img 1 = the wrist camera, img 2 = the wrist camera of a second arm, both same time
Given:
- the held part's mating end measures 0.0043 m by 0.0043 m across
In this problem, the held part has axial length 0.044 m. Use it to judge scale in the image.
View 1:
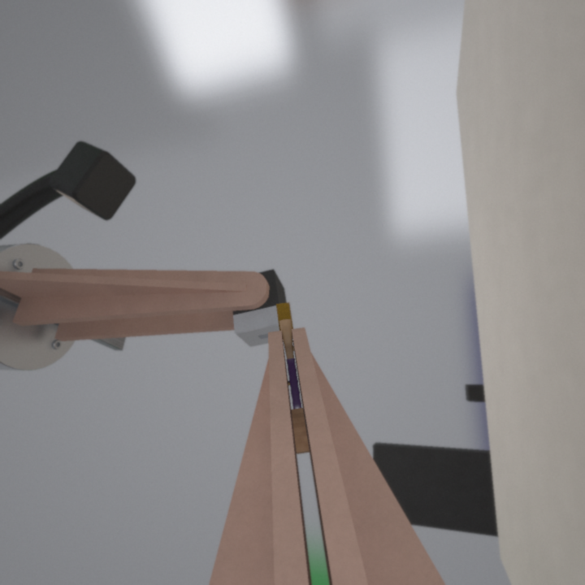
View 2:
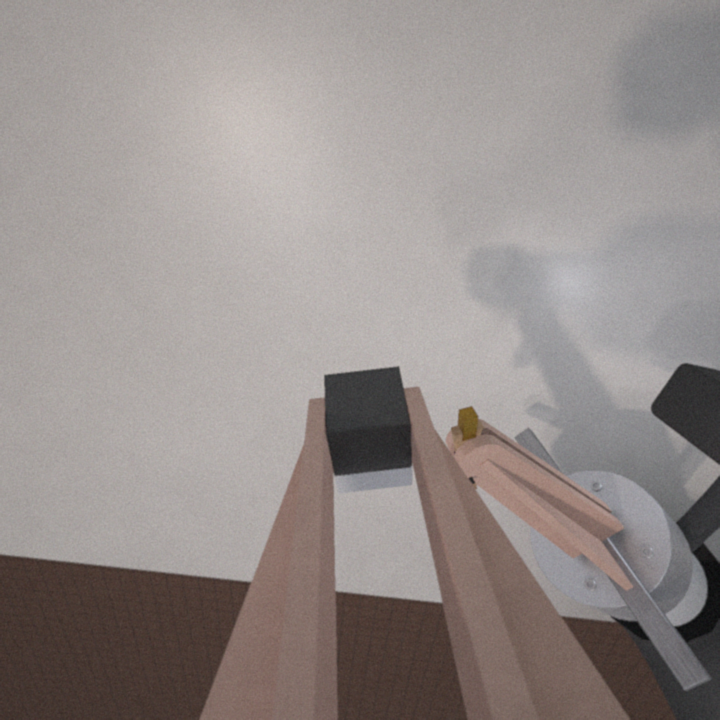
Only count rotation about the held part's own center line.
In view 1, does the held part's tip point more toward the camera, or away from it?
away
